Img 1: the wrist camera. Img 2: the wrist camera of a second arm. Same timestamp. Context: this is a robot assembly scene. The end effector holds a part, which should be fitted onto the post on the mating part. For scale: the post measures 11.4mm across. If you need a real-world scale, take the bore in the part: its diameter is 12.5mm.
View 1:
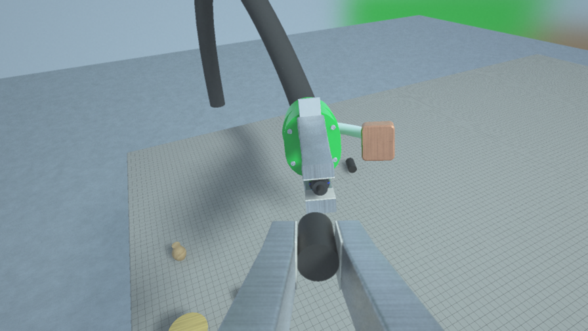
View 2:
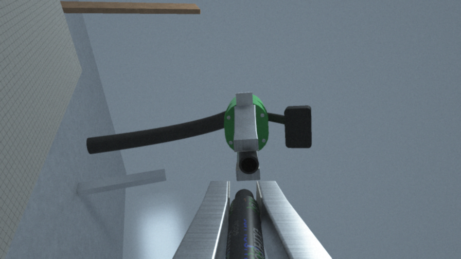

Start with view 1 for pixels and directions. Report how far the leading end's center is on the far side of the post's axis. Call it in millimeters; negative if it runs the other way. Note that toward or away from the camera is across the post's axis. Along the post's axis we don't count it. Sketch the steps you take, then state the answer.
View 1: leading end at (315,227), post at (320,192)
View 2: leading end at (248,165), post at (244,191)
Let g be the gap along the axis, d the offset away from view 1's camera, and s the offset to the right in view 1
s ≈ -5.8 mm
In view 1 it looks 15.8 mm out along the axis: 0.36 g + 0.93 d + 0.04 s = 15.8
In view 2 it looks 20.8 mm out along the axis: 0.46 g + 0.07 d + 0.88 s = 20.8
Solving: g = 57.1 mm, d = -4.8 mm
Final answer: -4.8

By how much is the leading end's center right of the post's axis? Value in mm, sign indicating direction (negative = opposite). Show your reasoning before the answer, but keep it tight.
Leading end at (315,227), post at (320,192)
Gap along the axis ≈ 56.4 mm
Pushed straight on, it lands at (311,186)
Its miss has a component of 8.9 px left
Scale that way ≈ 1.55 px/mm
Offset = 8.9 / 1.55 = 5.7 mm
Final answer: -5.7

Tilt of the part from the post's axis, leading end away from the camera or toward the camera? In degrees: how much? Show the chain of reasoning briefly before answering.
Leading end at (315,227)
20 mm back along its center line: (316,251)
If it were straight, that would be at (317,250)
The difference has a component of 0.5 px away from the camera
At about 2.19 px/mm, that's 0.5 / 2.19 = 0.2 mm
Its back end leans asin(0.2 / 20) = 1° that way, so its leading end points toward the camera
Final answer: Toward, 1°

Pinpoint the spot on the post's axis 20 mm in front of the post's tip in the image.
(323,204)

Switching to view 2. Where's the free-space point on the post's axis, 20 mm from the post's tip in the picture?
(244,176)

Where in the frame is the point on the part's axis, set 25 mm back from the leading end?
(247,155)

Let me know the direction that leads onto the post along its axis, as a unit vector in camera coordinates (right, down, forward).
[-0.05, 0.23, -0.97]

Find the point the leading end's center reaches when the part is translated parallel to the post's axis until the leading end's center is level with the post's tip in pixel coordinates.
(251,201)
